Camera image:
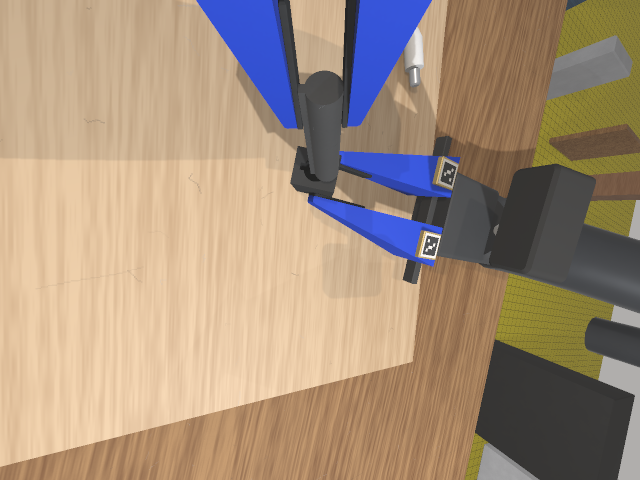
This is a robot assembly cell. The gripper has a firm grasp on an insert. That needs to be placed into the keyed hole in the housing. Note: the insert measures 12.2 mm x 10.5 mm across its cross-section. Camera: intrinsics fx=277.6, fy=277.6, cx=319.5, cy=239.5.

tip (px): (326, 170)
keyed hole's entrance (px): (315, 169)
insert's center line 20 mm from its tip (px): (325, 146)
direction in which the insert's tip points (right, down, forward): [0.04, 0.20, 0.98]
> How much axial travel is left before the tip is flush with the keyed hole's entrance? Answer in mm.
Hard to tell from nearly end-on: roughly 0 to 9 mm. A look from the side would settle it.
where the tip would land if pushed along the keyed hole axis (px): (326, 171)
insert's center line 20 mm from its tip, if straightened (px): (327, 160)
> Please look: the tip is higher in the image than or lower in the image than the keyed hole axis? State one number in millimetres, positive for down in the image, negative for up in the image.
+0.8
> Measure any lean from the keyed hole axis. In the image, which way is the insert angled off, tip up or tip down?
Tip down
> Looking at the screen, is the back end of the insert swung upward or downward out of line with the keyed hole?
upward
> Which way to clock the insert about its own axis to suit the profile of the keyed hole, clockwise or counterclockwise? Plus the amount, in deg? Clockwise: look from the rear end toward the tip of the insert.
13° clockwise
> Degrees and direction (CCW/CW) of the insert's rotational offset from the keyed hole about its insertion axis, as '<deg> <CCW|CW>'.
13 CCW
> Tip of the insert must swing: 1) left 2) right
1
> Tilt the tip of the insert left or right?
Left
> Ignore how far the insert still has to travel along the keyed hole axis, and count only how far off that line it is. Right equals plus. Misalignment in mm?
4.7 mm
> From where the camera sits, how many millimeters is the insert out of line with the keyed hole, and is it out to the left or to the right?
4.7 mm, to the right
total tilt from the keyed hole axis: 16°
